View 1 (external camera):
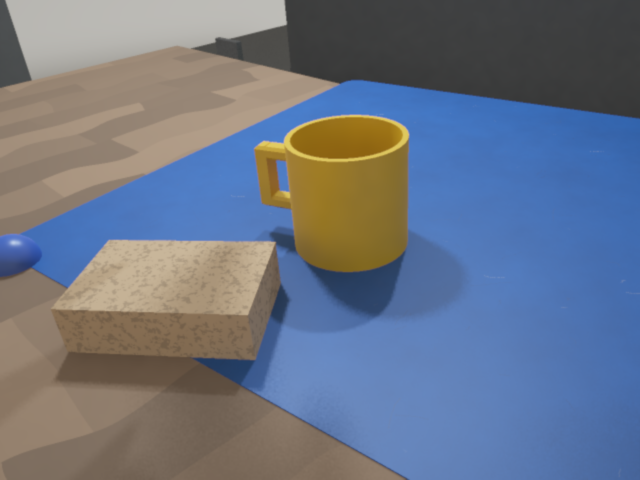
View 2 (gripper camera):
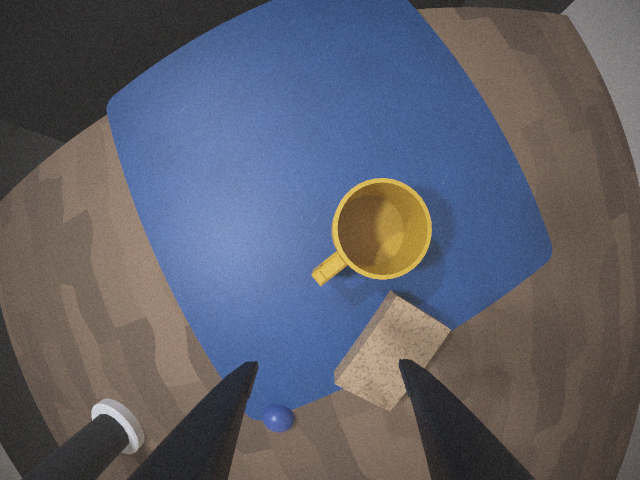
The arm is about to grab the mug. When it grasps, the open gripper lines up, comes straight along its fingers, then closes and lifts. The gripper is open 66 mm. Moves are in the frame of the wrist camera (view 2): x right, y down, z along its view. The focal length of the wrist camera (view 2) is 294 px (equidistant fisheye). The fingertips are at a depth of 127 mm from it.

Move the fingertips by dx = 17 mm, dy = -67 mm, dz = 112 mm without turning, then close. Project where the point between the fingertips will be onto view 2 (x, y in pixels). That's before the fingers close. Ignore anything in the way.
[345, 228]

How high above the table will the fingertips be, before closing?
54 mm

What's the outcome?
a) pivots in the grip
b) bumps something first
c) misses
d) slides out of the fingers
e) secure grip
e
